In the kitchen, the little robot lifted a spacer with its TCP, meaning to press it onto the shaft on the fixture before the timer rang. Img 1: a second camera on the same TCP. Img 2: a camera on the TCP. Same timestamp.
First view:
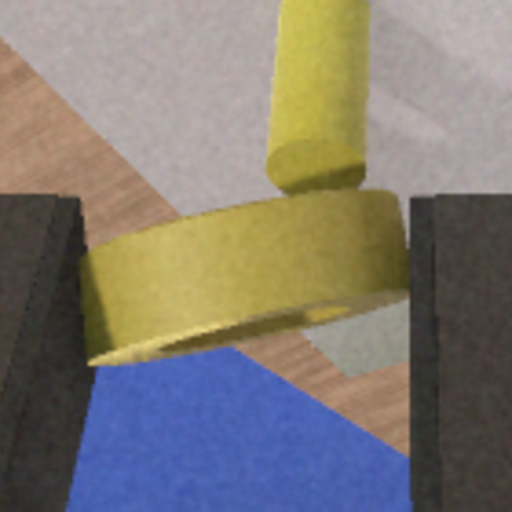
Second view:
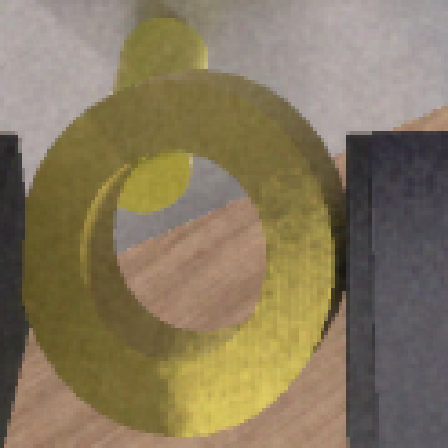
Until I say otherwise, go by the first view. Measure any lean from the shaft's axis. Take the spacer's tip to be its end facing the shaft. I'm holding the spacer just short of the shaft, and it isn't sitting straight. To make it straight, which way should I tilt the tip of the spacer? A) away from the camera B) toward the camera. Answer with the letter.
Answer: A

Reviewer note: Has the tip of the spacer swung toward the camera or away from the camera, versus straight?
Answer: The tip has swung 25.8° toward the camera.

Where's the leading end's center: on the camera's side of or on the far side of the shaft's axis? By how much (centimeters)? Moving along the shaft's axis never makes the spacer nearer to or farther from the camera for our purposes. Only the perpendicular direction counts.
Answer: 0.1 cm to the camera's side

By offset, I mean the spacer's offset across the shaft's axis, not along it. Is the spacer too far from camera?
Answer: No

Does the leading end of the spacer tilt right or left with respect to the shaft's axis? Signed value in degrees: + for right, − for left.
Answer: -14.0

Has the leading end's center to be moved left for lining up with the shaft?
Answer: no

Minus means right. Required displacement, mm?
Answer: -7 mm
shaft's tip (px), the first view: (315, 169)
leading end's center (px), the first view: (241, 228)
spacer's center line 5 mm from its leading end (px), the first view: (249, 283)
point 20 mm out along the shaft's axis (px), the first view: (305, 359)
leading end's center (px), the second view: (200, 232)
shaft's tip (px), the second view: (141, 170)
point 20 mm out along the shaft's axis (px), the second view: (113, 312)
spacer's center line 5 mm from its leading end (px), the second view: (185, 244)
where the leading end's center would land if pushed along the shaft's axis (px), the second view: (206, 182)
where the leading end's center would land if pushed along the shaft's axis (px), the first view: (248, 161)

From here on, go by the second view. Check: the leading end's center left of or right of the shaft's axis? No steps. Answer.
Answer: right
